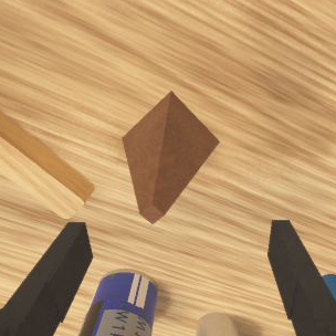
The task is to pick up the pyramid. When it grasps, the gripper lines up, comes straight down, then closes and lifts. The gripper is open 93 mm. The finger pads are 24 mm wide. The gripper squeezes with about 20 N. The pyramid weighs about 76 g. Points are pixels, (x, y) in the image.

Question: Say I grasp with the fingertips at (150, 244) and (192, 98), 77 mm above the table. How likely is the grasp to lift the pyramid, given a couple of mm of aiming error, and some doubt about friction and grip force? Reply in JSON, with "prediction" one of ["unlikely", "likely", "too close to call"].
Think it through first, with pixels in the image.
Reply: Way in: clear.
The fingers overlap it by 20 mm from their tips.
Width at the pads: 24 mm
Once gripped, the pads press on it about 20° from head-on.
Weight: about 76 g
Center of mass: (167, 154), 1 mm horizontally from the middle of where it's gripped
The pads can hold that.
Answer: {"prediction": "likely"}
